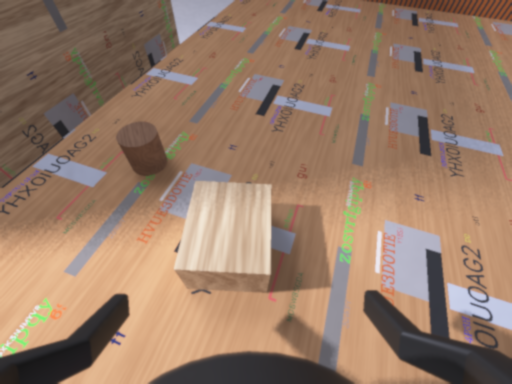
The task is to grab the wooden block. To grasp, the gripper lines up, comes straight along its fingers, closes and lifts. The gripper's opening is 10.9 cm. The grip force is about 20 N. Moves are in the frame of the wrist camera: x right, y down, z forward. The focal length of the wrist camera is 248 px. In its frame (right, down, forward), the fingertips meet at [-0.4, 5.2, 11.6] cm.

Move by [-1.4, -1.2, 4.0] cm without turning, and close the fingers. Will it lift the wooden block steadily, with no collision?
No.

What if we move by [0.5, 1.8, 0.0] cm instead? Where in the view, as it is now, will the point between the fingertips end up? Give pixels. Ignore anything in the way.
[259, 341]

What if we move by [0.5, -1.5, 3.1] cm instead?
[258, 255]

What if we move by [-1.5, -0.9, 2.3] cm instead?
[223, 269]

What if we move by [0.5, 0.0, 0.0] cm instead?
[258, 303]

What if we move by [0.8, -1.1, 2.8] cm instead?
[263, 262]

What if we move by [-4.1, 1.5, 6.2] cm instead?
[194, 285]
